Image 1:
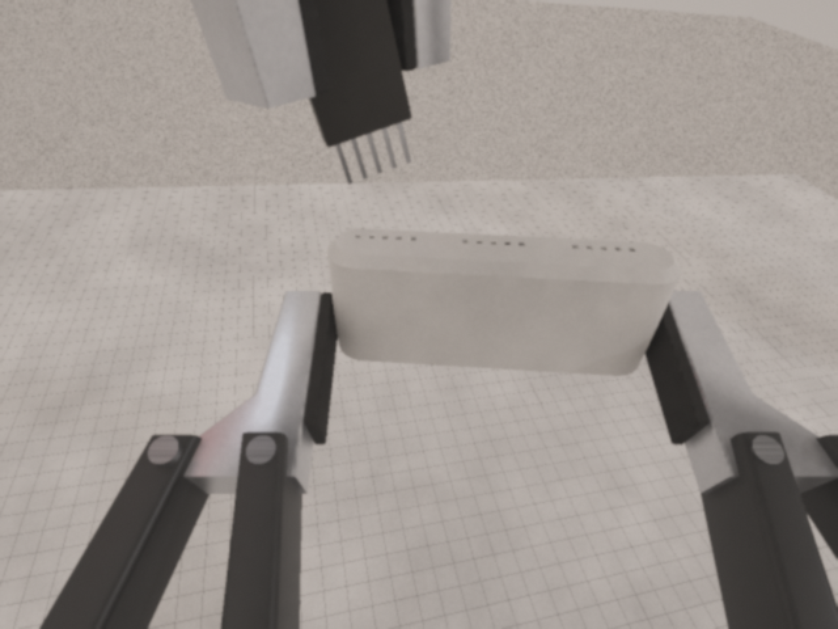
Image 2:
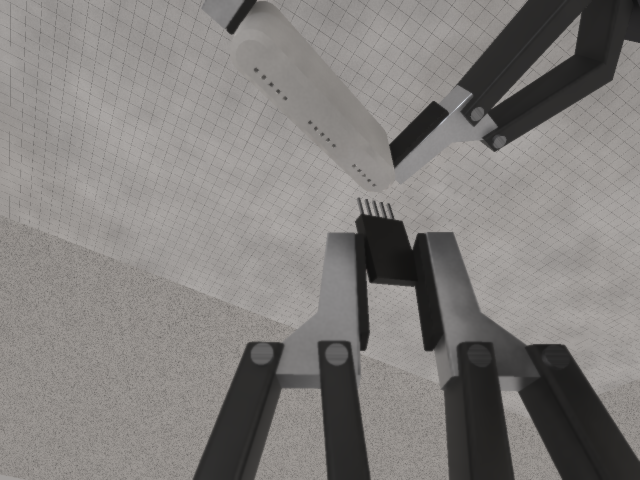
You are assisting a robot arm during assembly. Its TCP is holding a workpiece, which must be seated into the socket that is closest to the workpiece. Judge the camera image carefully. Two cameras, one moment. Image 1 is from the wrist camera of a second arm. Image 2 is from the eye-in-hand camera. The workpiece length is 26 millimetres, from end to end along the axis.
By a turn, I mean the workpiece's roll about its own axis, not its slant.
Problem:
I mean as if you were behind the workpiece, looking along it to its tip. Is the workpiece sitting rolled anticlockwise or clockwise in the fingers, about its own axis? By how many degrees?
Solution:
26 degrees clockwise

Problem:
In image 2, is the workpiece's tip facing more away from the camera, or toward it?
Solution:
away
